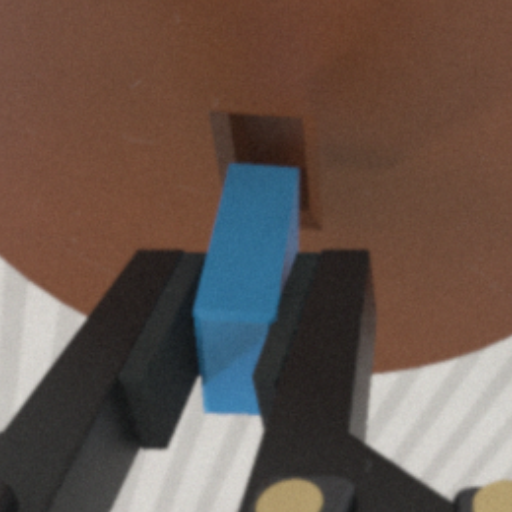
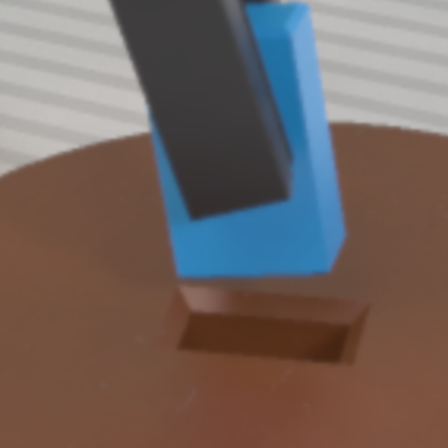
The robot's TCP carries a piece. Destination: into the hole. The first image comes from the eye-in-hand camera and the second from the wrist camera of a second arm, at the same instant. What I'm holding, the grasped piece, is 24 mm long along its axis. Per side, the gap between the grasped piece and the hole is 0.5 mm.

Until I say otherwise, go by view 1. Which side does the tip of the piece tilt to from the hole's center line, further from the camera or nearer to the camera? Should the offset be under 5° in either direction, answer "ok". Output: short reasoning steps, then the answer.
If it were straight, the piece would be seen about 48° from end-on
It's seen about 39° from end-on
Its rear end leans 48 - 39 = 9° nearer to the camera, so its tip points further from the camera
Answer: Further

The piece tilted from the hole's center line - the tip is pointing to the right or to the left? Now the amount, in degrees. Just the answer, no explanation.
0°

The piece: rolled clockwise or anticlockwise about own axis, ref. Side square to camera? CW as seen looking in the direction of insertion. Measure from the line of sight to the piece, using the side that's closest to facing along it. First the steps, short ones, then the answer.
Across its tip, its midline runs from (239, 212) to (292, 215)
Square to the camera, that would run from (239, 208) to (292, 218)
So it's rolled about 9° anticlockwise
Answer: Anticlockwise

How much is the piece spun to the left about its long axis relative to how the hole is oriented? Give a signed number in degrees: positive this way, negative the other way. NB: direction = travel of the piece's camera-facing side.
-3

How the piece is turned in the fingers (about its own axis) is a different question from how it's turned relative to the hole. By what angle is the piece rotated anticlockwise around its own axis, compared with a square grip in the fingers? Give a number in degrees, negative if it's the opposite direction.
-9
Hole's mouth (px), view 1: (269, 174)
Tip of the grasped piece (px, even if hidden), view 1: (266, 213)
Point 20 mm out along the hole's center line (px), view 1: (244, 306)
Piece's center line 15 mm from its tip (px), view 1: (249, 303)
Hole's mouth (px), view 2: (262, 324)
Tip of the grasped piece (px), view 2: (263, 262)
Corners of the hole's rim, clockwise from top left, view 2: (191, 295), (350, 309), (337, 354), (173, 339)
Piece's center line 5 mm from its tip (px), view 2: (254, 214)
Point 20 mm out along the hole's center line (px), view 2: (261, 134)
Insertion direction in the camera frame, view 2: [0.05, 0.88, 0.48]
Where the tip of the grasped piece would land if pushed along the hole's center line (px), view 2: (263, 321)
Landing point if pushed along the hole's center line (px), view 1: (273, 174)

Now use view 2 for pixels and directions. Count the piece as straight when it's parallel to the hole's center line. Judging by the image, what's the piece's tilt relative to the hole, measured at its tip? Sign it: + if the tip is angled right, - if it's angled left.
8°

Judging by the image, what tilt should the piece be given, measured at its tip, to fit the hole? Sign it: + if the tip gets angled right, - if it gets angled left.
-8°
